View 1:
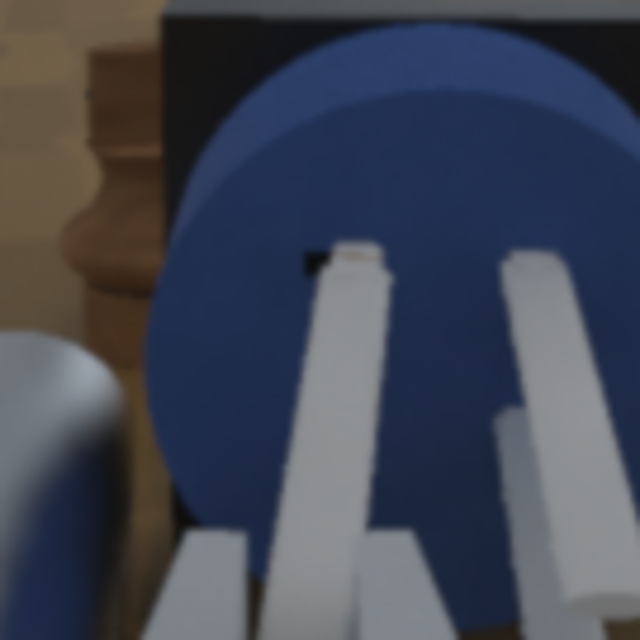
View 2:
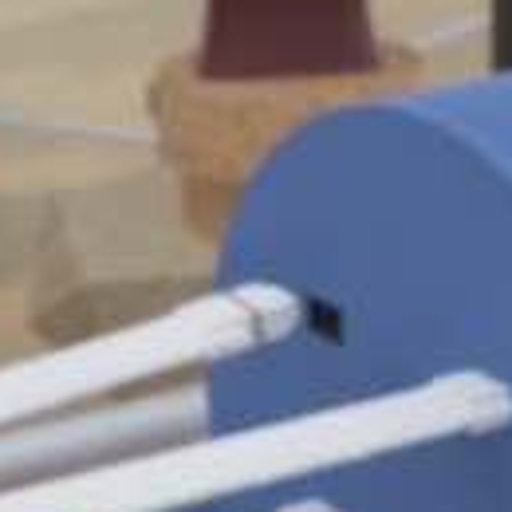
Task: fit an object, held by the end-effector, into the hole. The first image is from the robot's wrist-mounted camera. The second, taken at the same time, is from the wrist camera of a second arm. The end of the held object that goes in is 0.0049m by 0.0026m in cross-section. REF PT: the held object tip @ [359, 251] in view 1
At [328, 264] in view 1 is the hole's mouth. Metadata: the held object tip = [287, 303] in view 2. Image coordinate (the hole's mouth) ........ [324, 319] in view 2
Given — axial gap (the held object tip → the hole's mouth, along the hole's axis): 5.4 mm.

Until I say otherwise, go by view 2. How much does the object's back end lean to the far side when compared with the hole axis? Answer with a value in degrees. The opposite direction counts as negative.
5
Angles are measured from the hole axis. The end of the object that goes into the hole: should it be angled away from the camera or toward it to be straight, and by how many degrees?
Away from the camera, 5°
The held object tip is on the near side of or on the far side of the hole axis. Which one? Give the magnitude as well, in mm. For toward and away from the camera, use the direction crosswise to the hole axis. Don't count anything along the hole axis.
near side, 4.3 mm
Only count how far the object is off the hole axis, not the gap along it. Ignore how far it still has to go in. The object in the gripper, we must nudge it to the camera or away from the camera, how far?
Away from the camera, 4.3 mm.
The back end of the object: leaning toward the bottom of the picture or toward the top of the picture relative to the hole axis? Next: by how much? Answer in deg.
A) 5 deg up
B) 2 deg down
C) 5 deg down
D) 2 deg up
C
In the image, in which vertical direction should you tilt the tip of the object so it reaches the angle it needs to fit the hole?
Down
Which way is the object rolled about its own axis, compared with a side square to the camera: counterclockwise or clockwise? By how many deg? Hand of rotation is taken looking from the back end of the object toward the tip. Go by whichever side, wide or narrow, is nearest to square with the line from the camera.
Unclear from this view: probably between 50 deg clockwise and 20 deg clockwise. I'd look again from closer, or from another side.
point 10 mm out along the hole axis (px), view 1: [326, 297]
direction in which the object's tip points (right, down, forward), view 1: [0.09, -0.39, 0.92]
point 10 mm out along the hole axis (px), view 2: [216, 345]
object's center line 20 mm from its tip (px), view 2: [54, 379]
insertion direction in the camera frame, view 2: [0.90, -0.23, 0.36]
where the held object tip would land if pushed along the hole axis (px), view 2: [346, 289]
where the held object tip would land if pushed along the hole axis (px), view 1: [359, 234]
